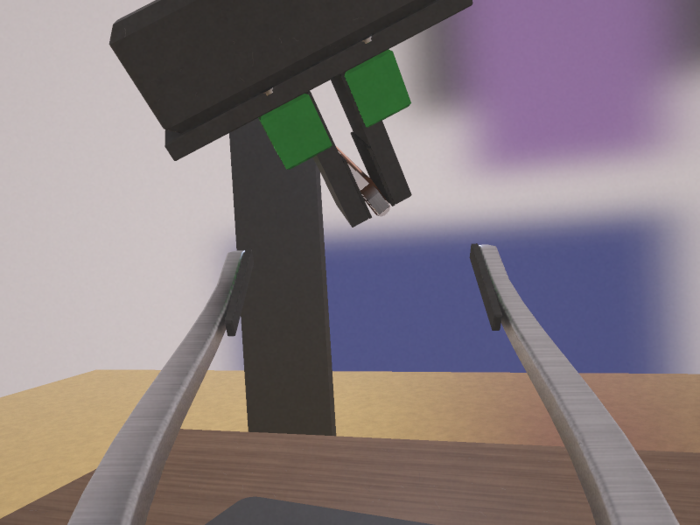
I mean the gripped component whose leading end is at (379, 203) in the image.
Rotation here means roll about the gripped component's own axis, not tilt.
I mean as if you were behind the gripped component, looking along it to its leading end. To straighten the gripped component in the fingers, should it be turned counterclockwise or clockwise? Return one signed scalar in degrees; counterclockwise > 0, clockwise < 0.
12
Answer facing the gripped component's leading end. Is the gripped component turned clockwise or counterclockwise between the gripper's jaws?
Counterclockwise
